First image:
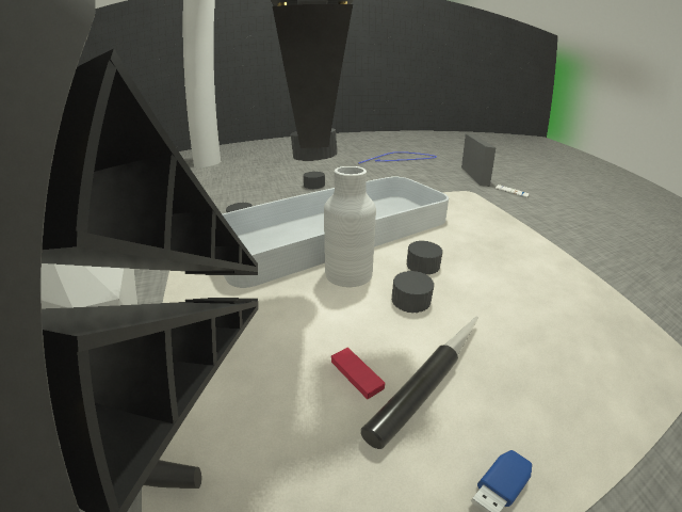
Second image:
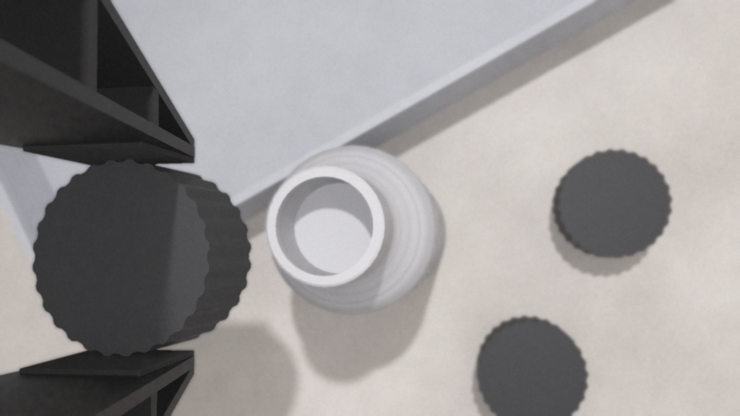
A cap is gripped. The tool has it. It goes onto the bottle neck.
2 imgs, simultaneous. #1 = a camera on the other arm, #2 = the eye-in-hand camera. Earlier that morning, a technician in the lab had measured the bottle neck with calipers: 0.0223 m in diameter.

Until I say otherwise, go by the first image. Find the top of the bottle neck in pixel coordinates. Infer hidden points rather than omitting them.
x=350, y=170
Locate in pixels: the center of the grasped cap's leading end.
x=315, y=155
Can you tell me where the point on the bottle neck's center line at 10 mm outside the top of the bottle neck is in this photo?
x=350, y=156
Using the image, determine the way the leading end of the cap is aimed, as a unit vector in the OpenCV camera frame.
[0.07, 0.85, 0.53]
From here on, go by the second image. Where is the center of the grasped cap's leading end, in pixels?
x=170, y=256
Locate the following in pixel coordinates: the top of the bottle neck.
x=323, y=226
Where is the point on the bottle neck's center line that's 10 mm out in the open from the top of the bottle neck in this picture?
x=311, y=224
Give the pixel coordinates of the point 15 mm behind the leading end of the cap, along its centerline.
x=122, y=257
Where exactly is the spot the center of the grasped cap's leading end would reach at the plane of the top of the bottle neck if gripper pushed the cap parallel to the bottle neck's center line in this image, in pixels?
x=199, y=255
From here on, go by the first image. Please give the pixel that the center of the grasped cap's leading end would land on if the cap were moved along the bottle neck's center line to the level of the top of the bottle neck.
x=315, y=173
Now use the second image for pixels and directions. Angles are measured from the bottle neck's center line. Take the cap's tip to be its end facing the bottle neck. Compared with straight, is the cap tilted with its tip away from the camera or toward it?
It's tilted with its tip toward the camera.
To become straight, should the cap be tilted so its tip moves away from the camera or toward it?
It should be tilted so its tip moves away from the camera.
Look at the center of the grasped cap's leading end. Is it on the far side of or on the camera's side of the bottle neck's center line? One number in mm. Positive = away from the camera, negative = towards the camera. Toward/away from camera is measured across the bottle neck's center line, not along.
23.6
